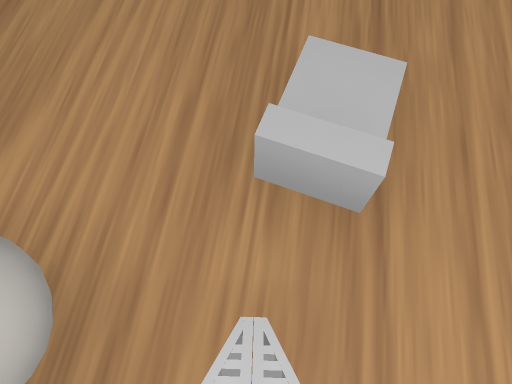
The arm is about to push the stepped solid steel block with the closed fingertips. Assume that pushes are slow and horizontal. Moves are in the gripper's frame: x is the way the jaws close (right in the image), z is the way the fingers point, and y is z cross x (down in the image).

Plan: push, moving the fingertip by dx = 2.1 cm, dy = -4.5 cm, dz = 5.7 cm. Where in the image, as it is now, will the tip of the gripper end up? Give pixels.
(311, 148)

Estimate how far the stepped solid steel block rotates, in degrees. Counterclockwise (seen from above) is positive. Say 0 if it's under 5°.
0

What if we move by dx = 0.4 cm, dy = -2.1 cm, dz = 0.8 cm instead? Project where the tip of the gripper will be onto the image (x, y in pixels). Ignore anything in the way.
(268, 269)

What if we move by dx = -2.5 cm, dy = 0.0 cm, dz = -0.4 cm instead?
(172, 343)

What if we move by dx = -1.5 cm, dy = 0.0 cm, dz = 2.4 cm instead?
(216, 283)
